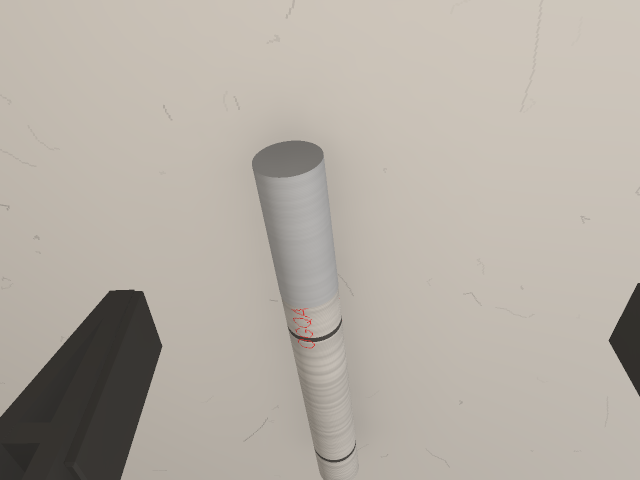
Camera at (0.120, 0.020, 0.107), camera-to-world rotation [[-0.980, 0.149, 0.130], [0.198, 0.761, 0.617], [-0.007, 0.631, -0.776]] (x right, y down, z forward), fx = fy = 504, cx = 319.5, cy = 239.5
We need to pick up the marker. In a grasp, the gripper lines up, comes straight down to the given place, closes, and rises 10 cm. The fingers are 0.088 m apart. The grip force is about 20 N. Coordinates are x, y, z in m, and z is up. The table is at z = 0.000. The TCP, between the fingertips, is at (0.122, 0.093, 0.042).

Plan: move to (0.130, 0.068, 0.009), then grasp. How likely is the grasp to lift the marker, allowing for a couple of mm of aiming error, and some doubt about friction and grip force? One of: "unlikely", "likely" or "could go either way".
could go either way

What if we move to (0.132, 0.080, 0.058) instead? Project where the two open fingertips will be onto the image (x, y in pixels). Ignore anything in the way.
(35, 346) and (615, 339)

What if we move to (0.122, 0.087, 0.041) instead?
(142, 294) and (624, 286)

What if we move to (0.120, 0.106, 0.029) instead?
(202, 316) and (595, 310)

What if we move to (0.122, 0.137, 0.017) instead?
(240, 357) and (552, 353)
